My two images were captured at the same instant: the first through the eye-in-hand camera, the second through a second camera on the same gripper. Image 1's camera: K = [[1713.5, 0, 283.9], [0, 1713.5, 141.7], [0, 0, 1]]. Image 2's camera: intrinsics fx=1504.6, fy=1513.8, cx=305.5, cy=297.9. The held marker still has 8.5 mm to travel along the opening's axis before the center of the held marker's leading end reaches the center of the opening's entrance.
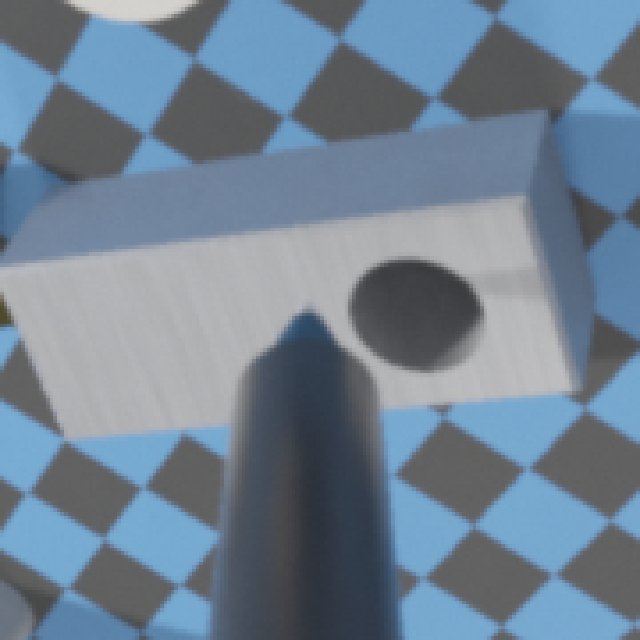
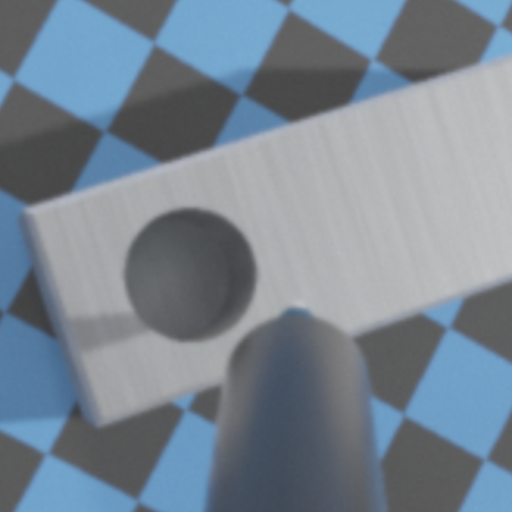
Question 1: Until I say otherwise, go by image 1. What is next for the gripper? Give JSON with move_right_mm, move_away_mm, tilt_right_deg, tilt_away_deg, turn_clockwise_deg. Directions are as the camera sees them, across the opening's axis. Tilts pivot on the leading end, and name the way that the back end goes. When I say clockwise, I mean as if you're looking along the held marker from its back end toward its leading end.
{"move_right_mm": 15.1, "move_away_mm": 1.4, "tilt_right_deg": -8, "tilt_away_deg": 19, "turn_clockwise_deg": 0}
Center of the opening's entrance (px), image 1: (416, 316)
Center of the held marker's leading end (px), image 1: (307, 307)
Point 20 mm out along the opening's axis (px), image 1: (390, 401)
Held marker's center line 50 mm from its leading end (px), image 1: (306, 460)
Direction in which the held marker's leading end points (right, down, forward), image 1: [0.01, -0.25, 0.97]
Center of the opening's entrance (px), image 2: (191, 275)
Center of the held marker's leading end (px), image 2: (297, 307)
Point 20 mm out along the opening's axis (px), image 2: (213, 271)
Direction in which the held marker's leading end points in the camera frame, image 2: [0.00, -0.26, 0.96]
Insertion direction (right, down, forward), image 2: [-0.22, 0.01, 0.97]
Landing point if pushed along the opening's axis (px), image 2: (284, 307)
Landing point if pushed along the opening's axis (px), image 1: (320, 273)
